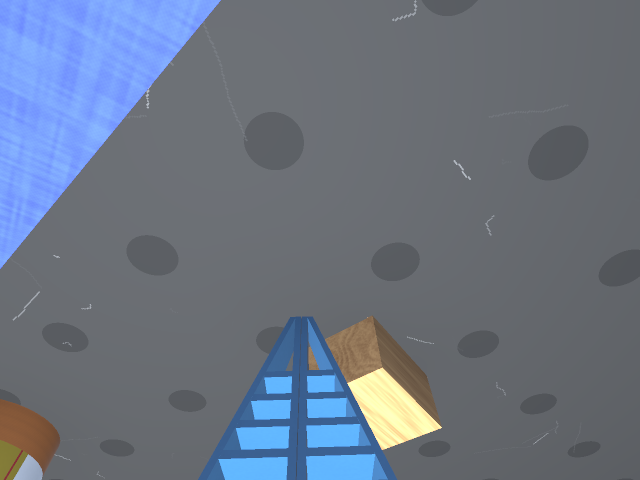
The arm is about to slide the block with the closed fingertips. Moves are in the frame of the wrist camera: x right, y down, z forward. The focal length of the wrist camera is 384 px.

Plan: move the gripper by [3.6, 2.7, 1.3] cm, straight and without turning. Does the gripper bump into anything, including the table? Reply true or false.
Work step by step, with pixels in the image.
Path of the gripper's tip: [302, 328] to [405, 395]
Height above the table: 1.5 cm to 2.0 cm
After 1.6 cm, a finger hits the block at [356, 379].
Answer: true
